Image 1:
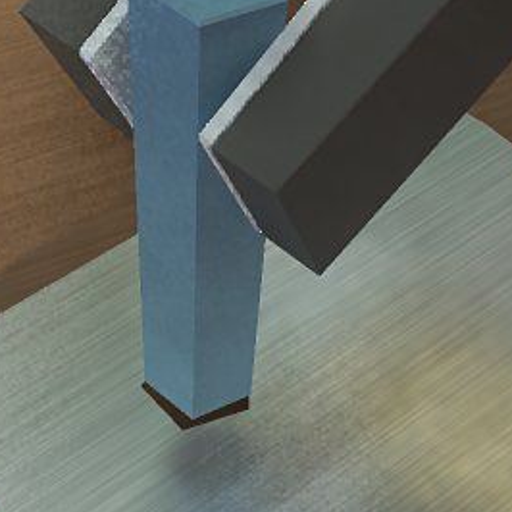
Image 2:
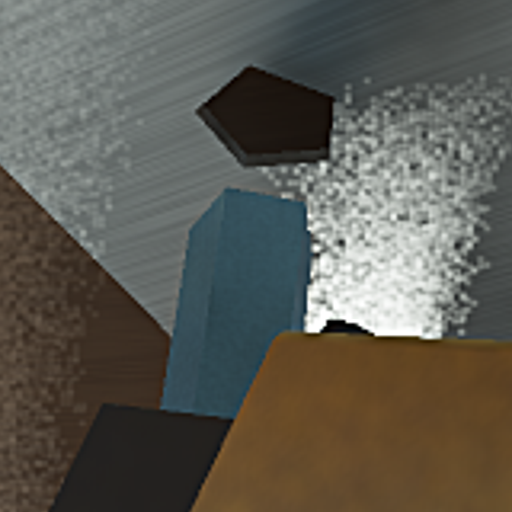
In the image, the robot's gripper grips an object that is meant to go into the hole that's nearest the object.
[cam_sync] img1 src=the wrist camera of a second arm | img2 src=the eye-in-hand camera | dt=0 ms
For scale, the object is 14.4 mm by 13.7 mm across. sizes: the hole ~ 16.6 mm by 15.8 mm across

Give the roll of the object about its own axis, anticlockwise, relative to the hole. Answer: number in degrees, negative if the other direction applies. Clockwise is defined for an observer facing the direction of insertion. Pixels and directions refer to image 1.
9
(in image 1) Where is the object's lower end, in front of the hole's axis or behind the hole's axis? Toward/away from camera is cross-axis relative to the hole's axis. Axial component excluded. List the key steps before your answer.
Image 1: leading end at (200, 375), hole at (200, 383)
Image 2: leading end at (255, 226), hole at (269, 121)
Let g be the gap along the axis, d the offset away from image 1's camera, and s the offset to the right in image 1
s ≈ 0.1 mm
In image 1 it looks 1.0 mm out along the axis: 0.6 g + 0.8 d = 1.0
In image 2 it looks 11.8 mm out along the axis: 0.72 g - 0.68 d - 0.13 s = 11.8
Solving: g = 10.3 mm, d = -6.5 mm
So: in front
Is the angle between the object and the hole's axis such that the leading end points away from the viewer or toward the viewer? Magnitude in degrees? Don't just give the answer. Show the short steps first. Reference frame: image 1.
Leading end at (200, 375)
50 mm back along its center line: (208, 72)
If it were straight, that would be at (166, 67)
The difference has a component of 6.8 px toward the viewer
At about 6.8 px/mm, that's 6.8 / 6.8 = 1.0 mm
Its tail end leans asin(1.0 / 50) = 1° that way, so its leading end points away from the viewer
So: 1 deg away
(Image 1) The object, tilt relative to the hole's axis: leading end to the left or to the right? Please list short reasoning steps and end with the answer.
Leading end at (200, 375)
50 mm back along its center line: (208, 72)
If it were straight, that would be at (166, 67)
The difference has a component of 40.7 px to the right
At about 10.21 px/mm, that's 40.7 / 10.21 = 4.0 mm
Its tail end leans asin(4.0 / 50) = 5° that way, so its leading end points to the left
So: left
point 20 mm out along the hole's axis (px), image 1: (190, 292)
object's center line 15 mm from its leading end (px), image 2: (241, 332)
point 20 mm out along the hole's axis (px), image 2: (236, 254)
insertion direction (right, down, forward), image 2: [0.26, -0.80, 0.54]
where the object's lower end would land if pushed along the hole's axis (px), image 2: (271, 161)
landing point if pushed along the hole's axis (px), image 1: (204, 418)
